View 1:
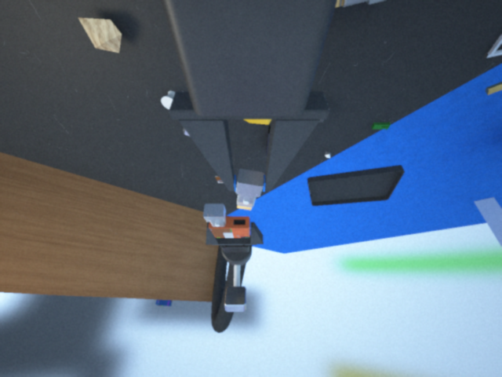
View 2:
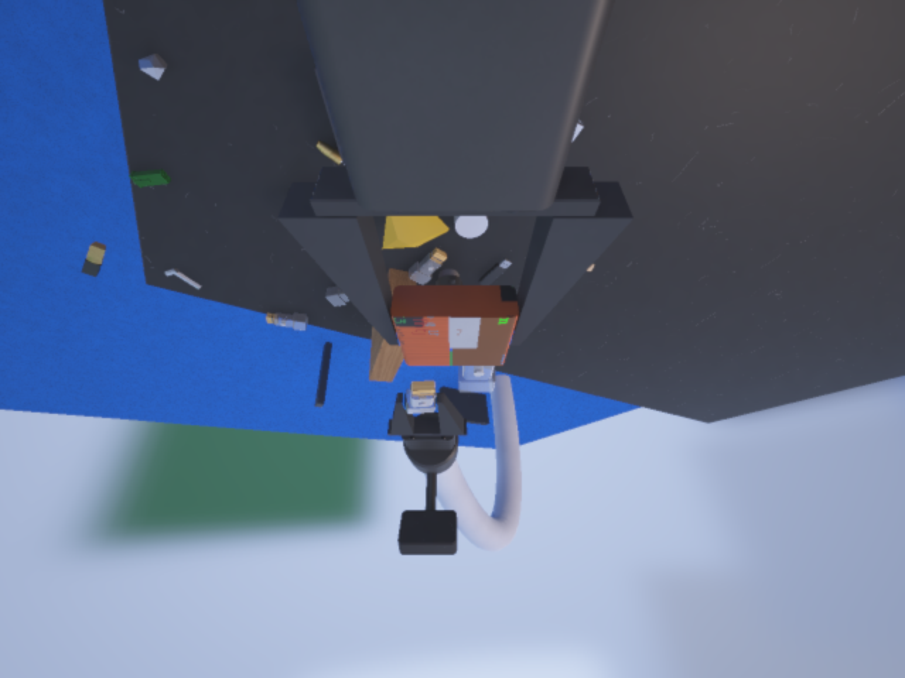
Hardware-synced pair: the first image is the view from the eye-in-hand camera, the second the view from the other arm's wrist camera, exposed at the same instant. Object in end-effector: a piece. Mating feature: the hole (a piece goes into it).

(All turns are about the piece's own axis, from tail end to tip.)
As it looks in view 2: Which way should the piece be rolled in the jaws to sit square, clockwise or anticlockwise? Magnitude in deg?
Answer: 6° clockwise
